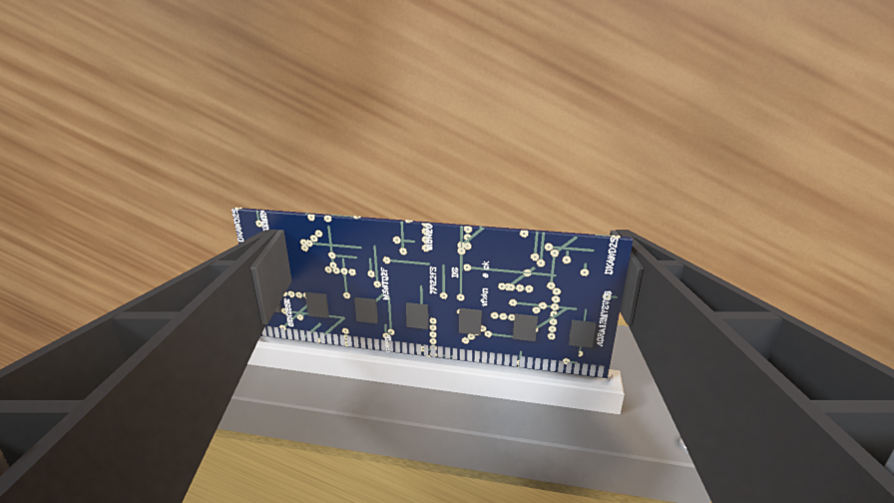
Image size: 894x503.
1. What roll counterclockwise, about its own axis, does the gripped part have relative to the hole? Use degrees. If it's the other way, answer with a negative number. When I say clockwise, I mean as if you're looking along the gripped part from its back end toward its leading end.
0.0

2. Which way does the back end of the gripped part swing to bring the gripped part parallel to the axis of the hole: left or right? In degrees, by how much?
Right, 0.1°

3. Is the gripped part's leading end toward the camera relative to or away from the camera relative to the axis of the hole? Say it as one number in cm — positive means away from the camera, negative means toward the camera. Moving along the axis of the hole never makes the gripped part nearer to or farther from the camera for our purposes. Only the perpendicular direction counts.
+0.04

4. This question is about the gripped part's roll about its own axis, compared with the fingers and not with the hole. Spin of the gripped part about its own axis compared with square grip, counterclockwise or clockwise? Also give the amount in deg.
Clockwise, 10.8°
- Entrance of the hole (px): (422, 356)
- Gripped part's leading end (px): (422, 354)
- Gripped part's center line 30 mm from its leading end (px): (420, 257)
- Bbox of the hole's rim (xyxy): [253, 332, 609, 384]
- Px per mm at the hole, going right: 3.6
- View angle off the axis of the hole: 51.7°
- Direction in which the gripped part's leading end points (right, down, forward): [0.00, 0.90, 0.44]
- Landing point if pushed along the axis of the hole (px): (422, 355)
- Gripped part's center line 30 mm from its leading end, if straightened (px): (420, 257)
